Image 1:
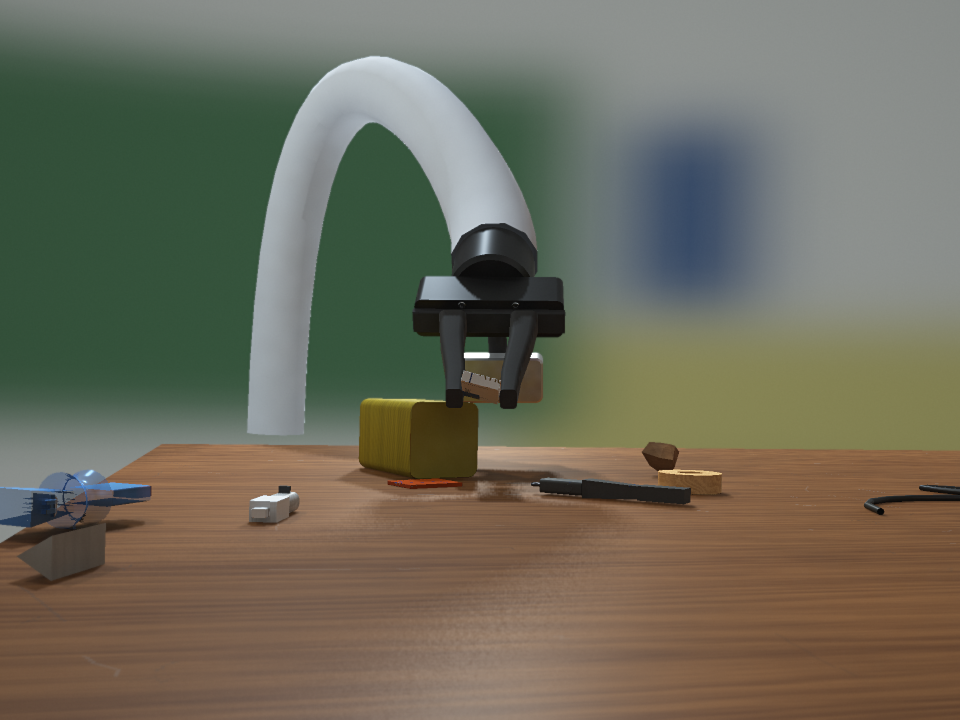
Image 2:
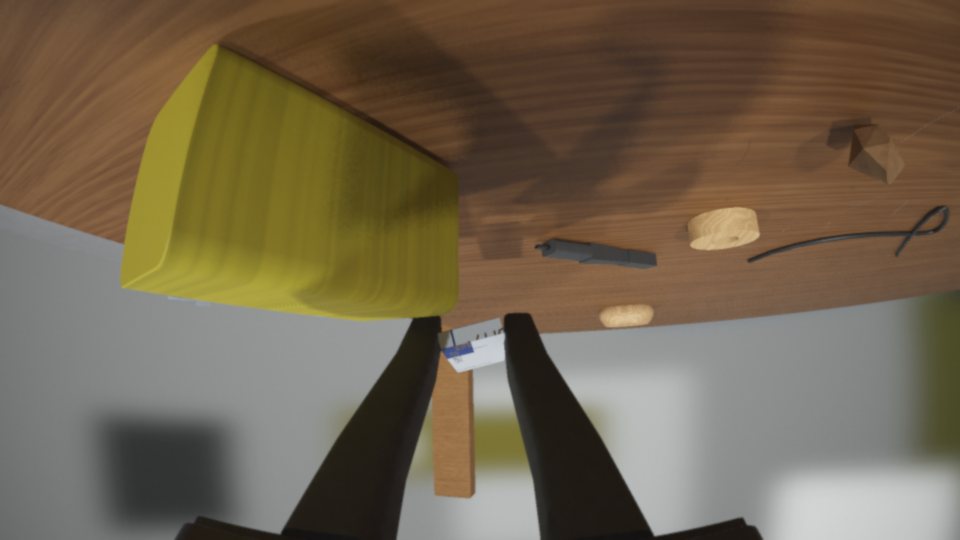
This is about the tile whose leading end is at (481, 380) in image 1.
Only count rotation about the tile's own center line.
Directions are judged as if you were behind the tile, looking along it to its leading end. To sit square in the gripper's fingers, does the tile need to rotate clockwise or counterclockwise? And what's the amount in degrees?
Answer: Clockwise, 14°
